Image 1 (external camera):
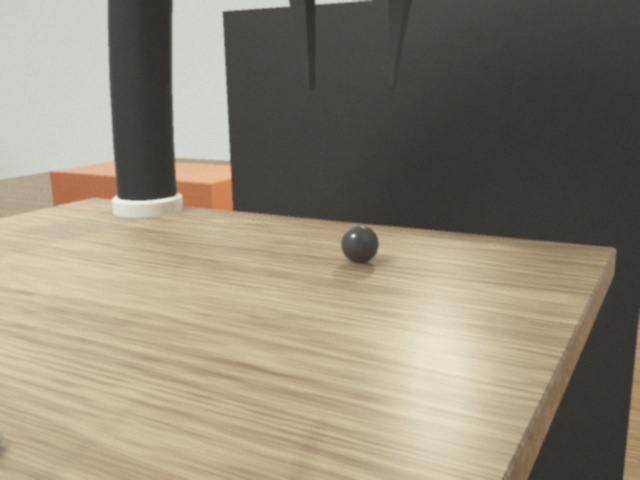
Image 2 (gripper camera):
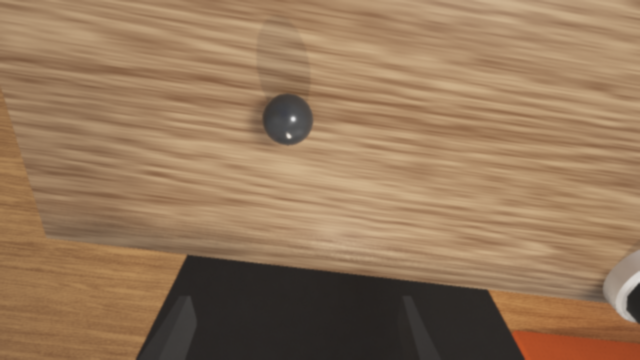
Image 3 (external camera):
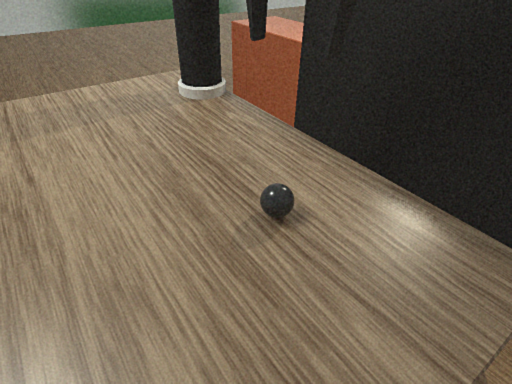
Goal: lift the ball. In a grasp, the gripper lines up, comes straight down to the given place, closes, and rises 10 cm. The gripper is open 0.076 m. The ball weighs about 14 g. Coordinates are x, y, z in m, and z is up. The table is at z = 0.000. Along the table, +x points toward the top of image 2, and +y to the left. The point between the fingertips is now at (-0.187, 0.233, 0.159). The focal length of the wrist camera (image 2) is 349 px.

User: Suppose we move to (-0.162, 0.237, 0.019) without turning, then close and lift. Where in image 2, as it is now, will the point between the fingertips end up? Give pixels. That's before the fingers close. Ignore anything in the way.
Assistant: (302, 115)

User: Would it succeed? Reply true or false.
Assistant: true

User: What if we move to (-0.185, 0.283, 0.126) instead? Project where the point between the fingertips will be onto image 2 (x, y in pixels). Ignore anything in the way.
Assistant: (188, 245)

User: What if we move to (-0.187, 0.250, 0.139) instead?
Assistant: (259, 270)

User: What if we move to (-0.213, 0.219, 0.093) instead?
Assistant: (329, 246)

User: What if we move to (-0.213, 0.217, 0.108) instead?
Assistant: (333, 263)

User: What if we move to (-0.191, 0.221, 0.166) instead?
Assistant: (330, 331)

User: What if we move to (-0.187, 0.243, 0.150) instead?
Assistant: (272, 290)
